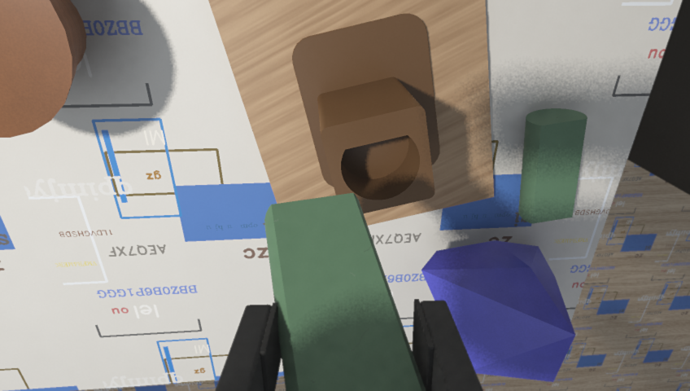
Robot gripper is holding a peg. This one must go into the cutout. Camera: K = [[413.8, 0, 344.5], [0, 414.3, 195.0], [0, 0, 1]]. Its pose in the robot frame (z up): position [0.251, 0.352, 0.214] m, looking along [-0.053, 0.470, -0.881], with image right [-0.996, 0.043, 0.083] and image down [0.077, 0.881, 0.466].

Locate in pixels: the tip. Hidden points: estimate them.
(313, 217)

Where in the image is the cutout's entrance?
(380, 165)

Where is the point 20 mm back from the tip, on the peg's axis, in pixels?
(326, 273)

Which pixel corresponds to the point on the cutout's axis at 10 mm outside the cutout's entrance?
(384, 175)

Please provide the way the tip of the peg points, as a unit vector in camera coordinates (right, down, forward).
[-0.23, -0.70, 0.68]

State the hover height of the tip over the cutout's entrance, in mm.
48.2

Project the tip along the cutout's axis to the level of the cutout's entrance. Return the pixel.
(311, 155)

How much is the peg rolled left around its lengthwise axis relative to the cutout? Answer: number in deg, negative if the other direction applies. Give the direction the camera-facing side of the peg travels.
-11

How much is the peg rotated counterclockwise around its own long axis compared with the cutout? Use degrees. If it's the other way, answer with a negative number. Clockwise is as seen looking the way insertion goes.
-11

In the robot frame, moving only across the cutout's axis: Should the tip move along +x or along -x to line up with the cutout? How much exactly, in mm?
27.8 mm -x

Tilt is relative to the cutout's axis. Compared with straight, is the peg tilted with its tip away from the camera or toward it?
It's tilted with its tip toward the camera.

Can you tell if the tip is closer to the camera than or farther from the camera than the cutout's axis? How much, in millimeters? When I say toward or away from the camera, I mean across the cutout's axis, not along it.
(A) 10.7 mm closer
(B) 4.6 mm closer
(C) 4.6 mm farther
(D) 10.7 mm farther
A

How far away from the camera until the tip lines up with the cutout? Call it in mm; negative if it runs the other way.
10.7

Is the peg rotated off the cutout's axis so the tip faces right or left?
Left

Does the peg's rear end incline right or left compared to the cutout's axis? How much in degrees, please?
5° right

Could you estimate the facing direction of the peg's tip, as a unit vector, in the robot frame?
[0.14, -0.31, -0.94]

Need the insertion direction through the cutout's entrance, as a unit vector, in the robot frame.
[0.00, 0.00, -1.00]
